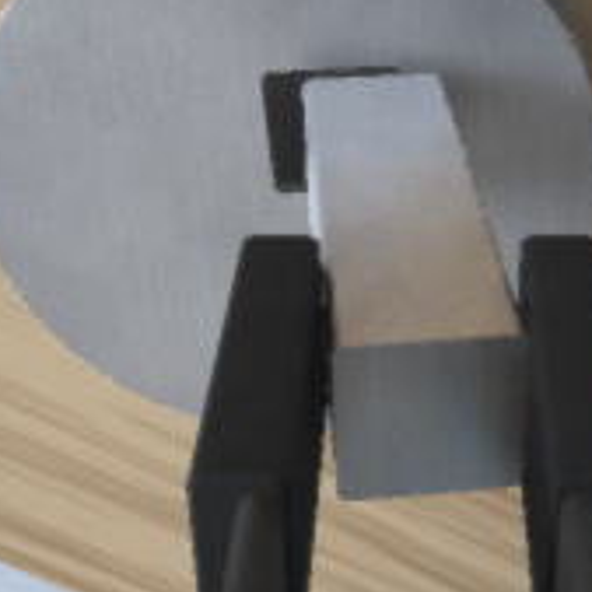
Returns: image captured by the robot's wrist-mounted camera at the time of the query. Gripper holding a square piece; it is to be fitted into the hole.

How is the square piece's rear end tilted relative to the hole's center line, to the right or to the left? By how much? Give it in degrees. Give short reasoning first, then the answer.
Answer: Tip at (373, 138)
50 mm back along its center line: (416, 347)
If it were straight, that would be at (358, 353)
The difference has a component of 56.9 px to the right
At about 9.27 px/mm, that's 56.9 / 9.27 = 6.1 mm
Its rear end leans asin(6.1 / 50) = 7° that way, so its tip points to the left
Answer: right, 7°

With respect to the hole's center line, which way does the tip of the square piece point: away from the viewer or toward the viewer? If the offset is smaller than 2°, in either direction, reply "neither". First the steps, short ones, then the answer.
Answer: If it were straight, the square piece would be seen about 28° from end-on
It's seen about 27° from end-on
Its rear end leans 28 - 27 = 1° toward the viewer, so its tip points away from the viewer
Answer: neither

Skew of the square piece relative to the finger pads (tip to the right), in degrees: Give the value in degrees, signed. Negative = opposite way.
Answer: -7

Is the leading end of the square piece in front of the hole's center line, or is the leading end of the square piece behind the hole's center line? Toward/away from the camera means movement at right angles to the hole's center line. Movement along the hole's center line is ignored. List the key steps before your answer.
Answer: Tip at (373, 138), hole at (335, 131)
Gap along the axis ≈ 3.4 mm
Pushed straight in, it lands at (374, 127)
Its miss has a component of 7.6 px toward the viewer
Scale that way ≈ 6.14 px/mm
Offset = 7.6 / 6.14 = 1.2 mm
Answer: in front

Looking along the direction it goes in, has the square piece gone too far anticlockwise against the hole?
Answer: No

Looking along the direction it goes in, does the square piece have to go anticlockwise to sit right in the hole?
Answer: Yes
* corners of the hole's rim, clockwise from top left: (259, 72), (399, 65), (408, 187), (274, 194)
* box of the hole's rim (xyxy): [259, 65, 408, 194]
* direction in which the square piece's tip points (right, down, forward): [-0.12, -0.44, 0.89]
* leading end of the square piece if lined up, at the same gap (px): (334, 142)
